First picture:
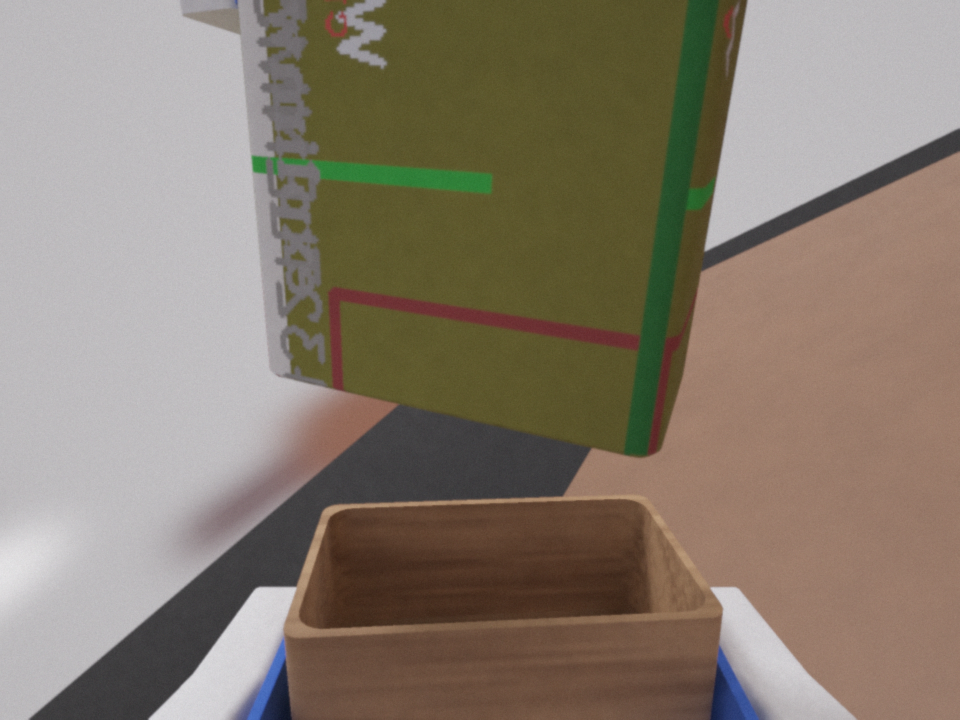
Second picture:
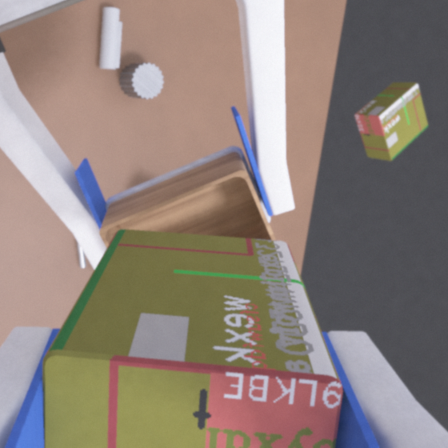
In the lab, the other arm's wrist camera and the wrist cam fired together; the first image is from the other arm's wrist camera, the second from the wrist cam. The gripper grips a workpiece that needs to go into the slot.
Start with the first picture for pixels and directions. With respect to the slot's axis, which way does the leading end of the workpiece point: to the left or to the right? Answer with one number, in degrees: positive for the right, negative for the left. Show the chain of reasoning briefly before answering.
Leading end at (480, 374)
30 mm back along its center line: (491, 144)
If it were straight, that would be at (481, 144)
The difference has a component of 10.4 px to the right
At about 8.14 px/mm, that's 10.4 / 8.14 = 1.3 mm
Its rear end leans asin(1.3 / 30) = 2° that way, so its leading end points to the left
=> -2
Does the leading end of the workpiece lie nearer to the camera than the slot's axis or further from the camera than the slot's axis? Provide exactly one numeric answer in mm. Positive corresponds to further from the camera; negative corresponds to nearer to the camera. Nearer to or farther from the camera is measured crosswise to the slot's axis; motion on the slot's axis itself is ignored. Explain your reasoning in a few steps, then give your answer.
The first picture: leading end at (480, 374), slot at (497, 552)
The second picture: leading end at (198, 279), slot at (188, 239)
Let g be the gap along the axis, d the offset away from the first picture's camera, and s the offset to the right in the first picture
s ≈ -2.4 mm
In the first picture it looks 23.4 mm out along the axis: 0.84 g + 0.54 d + 0.01 s = 23.4
In the second picture it looks 11.7 mm out along the axis: 0.43 g + 0.86 d + 0.26 s = 11.7
Solving: g = 27.5 mm, d = 0.6 mm
=> +0.6
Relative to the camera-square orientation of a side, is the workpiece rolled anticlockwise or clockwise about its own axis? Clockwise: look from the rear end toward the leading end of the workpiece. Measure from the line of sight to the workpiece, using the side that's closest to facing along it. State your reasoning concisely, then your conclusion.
Across its leading end, its midline runs from (328, 344) to (667, 411)
Square to the camera, that would run from (299, 366) to (662, 382)
So it's rolled about 22° clockwise
=> clockwise
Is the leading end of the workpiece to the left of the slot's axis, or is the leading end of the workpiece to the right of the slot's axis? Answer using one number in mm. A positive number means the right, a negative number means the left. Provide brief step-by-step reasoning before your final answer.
Leading end at (480, 374), slot at (497, 552)
Gap along the axis ≈ 27.4 mm
Pushed straight in, it lands at (480, 550)
Its miss has a component of 16.3 px to the left
Scale that way ≈ 6.71 px/mm
Offset = 16.3 / 6.71 = 2.4 mm
=> -2.4
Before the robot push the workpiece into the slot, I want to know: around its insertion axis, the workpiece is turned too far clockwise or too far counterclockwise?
Too far clockwise
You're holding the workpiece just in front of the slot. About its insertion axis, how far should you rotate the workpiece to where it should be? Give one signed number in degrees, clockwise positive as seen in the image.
-27°
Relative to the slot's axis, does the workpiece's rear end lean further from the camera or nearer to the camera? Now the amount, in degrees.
6 degrees nearer
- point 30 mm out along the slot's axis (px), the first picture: (498, 357)
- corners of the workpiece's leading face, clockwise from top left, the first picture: (268, 374), (376, 320), (678, 374), (651, 461)
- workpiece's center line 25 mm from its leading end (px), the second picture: (195, 322)
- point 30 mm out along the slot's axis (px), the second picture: (190, 284)
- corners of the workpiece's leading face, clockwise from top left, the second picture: (117, 229), (287, 242), (279, 327), (114, 313)
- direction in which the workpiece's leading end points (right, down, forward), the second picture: [0.08, -0.20, 0.98]
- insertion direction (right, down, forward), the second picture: [0.01, -0.28, 0.96]
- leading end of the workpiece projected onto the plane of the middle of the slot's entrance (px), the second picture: (195, 238)
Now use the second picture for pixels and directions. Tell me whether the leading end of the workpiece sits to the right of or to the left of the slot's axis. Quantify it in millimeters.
2.5 mm right
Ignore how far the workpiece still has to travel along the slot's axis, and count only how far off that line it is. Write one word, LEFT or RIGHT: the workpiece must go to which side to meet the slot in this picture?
LEFT
